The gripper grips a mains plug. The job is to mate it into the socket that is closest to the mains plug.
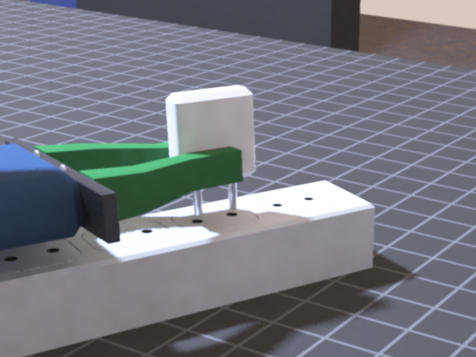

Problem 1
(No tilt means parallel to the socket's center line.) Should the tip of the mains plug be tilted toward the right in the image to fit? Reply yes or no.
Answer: no

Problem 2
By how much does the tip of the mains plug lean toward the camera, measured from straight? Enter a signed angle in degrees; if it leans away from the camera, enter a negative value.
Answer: 4°

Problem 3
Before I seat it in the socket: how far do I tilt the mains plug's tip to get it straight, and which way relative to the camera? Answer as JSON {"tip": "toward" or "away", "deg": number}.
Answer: {"tip": "away", "deg": 4}
